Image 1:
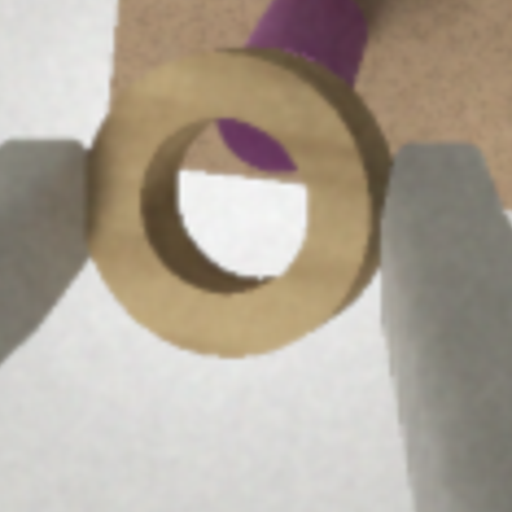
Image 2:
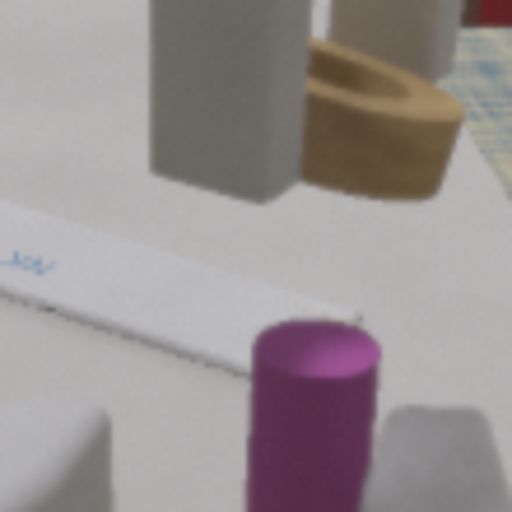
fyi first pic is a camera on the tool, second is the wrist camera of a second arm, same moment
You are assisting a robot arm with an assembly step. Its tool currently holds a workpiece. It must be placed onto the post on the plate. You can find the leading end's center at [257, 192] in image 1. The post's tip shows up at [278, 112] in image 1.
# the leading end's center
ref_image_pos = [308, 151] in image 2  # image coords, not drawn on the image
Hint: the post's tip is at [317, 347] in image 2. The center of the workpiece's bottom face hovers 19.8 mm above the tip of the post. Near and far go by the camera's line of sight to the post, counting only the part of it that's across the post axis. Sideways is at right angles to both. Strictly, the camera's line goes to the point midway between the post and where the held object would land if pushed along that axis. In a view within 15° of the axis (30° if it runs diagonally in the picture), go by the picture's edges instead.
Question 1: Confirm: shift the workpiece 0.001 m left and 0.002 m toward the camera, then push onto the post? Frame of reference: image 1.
Not yet. Tilt the workpiece's back end 16 deg right and 2 deg away from the camera, pivoting on its leading end. Then make that move, and push it straight on.
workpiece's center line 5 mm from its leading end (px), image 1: [235, 201]
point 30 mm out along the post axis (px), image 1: [235, 207]
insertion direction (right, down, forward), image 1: [-0.02, -0.21, 0.98]
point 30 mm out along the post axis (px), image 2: [336, 48]
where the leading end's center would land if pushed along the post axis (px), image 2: [296, 344]
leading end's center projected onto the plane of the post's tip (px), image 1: [284, 131]
